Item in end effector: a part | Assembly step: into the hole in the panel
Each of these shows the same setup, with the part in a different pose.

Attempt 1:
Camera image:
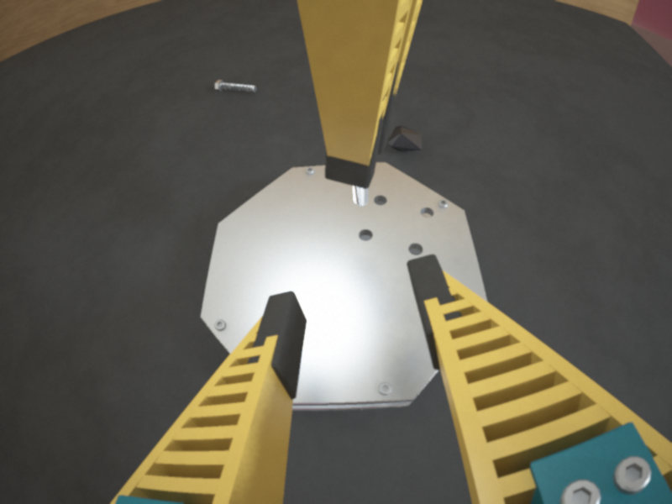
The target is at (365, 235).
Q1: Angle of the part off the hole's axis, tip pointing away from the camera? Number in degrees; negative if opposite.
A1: 12
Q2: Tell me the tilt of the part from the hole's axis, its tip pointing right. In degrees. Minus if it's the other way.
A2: 0
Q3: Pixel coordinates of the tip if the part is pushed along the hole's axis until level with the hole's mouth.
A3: (362, 236)

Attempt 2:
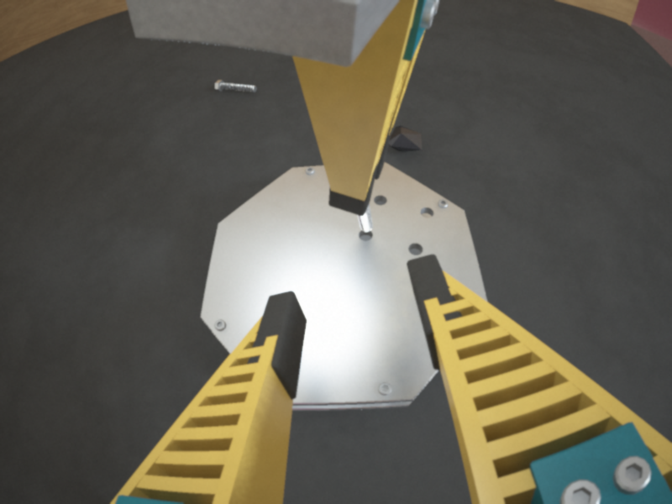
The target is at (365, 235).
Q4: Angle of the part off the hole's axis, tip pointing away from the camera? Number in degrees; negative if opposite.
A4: 4
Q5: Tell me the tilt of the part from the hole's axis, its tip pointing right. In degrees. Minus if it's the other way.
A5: 5
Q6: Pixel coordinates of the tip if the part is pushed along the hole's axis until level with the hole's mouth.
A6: (366, 232)

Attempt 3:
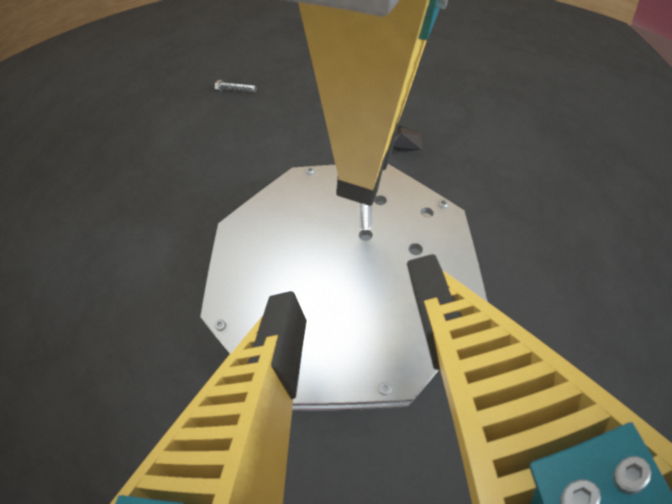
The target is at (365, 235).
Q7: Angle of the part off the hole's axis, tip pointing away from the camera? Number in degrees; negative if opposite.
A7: 0
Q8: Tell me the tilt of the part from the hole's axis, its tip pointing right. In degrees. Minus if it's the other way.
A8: 0
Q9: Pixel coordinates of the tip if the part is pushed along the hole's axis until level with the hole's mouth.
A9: (365, 235)

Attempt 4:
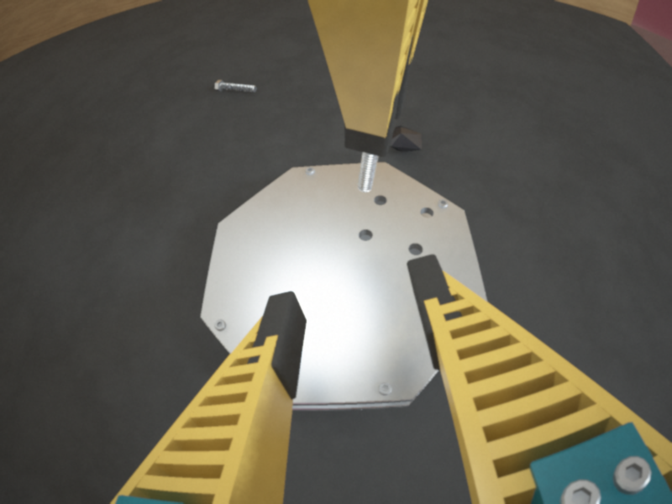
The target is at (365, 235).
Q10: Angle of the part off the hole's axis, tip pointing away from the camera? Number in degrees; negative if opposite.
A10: 2
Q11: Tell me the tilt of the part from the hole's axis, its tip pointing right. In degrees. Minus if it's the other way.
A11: -8
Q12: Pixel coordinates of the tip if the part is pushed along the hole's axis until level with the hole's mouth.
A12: (365, 231)

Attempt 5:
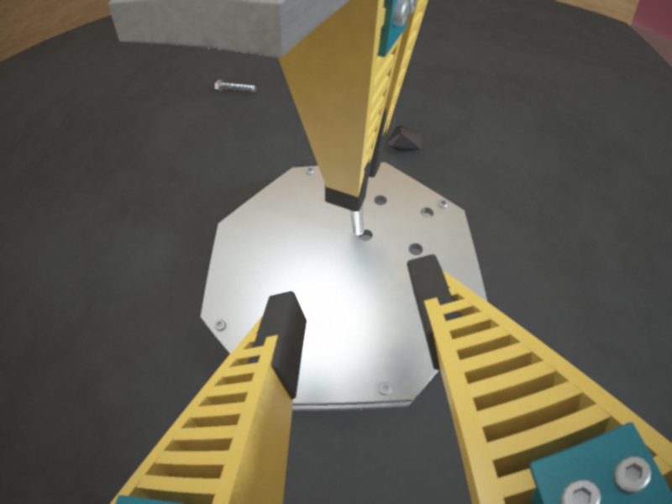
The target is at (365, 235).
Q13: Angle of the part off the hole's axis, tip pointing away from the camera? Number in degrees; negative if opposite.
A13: -1
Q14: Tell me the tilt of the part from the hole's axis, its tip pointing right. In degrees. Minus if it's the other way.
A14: 1
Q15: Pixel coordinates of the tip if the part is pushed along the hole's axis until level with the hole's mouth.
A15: (357, 233)

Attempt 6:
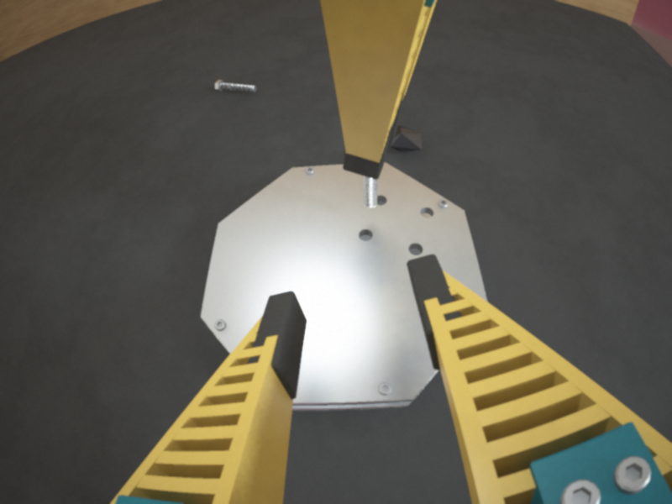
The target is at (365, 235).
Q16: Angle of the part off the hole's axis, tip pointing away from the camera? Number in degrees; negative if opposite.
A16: 0
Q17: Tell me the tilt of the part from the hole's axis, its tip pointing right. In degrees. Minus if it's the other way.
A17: 0
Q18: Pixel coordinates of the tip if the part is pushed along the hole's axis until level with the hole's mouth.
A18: (370, 218)

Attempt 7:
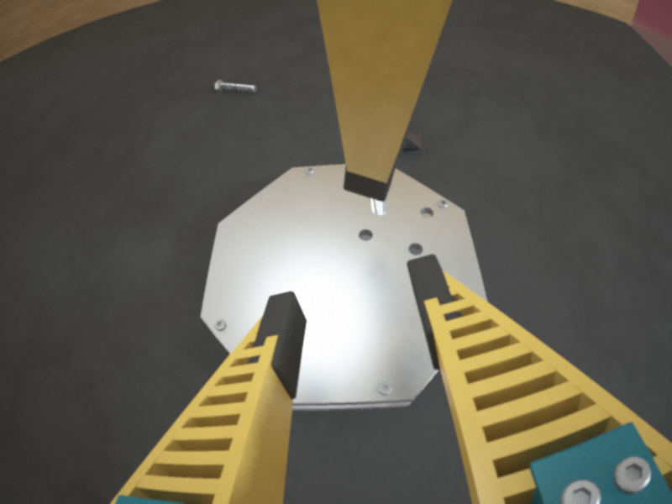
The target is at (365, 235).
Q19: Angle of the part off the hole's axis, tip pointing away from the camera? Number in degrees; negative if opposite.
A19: 10
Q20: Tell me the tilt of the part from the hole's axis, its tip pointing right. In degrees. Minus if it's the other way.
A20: 3
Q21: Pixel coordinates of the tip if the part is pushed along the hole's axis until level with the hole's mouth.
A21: (378, 239)

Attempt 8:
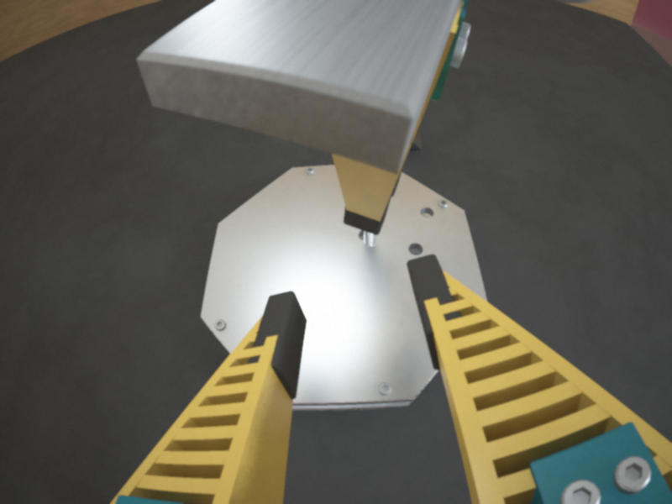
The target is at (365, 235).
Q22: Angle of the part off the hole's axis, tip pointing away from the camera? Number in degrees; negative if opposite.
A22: 5
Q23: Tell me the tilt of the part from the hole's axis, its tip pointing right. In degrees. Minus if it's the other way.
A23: -2
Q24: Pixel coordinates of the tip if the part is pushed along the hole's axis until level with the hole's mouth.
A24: (370, 242)
